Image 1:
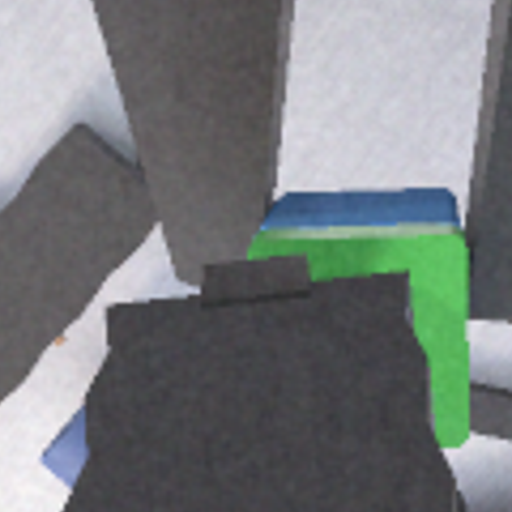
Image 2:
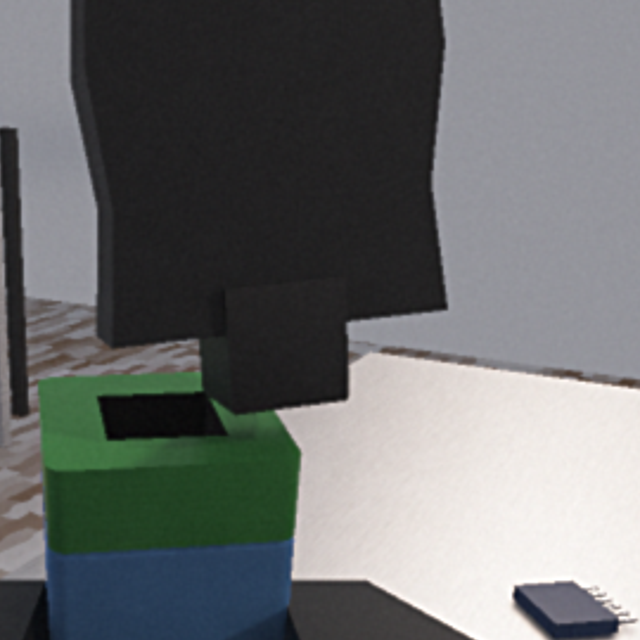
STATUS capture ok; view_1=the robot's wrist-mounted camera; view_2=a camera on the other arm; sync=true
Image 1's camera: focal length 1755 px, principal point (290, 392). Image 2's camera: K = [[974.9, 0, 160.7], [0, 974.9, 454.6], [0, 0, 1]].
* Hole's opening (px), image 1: (359, 345)
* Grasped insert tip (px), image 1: (261, 305)
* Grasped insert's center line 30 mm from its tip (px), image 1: (262, 485)
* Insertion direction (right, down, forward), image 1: [0.07, -0.24, 0.97]
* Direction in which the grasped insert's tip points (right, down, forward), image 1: [-0.02, -0.41, 0.91]
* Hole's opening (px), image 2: (159, 414)
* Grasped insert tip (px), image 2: (273, 398)
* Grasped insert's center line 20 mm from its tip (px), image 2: (255, 89)
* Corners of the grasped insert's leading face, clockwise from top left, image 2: (202, 394), (307, 381), (350, 401), (233, 416)
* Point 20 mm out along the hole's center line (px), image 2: (164, 124)
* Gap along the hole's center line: 2.5 mm
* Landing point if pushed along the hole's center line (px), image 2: (270, 431)
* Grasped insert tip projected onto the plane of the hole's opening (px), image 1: (264, 299)
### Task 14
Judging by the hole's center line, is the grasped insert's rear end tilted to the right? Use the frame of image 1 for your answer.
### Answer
Yes
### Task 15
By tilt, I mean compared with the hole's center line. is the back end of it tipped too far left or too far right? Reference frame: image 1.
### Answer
right
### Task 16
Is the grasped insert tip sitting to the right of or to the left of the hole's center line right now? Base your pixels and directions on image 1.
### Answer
Left
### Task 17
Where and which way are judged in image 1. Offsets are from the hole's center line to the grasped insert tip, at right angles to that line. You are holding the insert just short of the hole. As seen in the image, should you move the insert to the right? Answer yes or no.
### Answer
Yes
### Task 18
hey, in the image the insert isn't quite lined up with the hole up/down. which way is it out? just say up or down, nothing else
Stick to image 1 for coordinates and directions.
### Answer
up
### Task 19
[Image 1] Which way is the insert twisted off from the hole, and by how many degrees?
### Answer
Counterclockwise, 4.1°
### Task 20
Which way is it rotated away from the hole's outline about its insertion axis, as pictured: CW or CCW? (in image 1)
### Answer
CCW
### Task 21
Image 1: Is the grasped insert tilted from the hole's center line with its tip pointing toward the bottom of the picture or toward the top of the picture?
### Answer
Up
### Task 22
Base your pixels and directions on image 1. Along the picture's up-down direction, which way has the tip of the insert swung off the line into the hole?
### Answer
Upward
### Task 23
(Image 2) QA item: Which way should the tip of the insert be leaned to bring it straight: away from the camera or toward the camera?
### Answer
The tip should be leaned 9.8° away from the camera.
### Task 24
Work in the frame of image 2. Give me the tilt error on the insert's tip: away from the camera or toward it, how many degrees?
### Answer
Toward the camera, 9.8°
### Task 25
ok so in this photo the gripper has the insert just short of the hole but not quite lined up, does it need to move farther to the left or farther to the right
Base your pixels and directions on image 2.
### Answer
farther to the left
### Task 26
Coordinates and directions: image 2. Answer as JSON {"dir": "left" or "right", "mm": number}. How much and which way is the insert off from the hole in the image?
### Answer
{"dir": "right", "mm": 7.9}
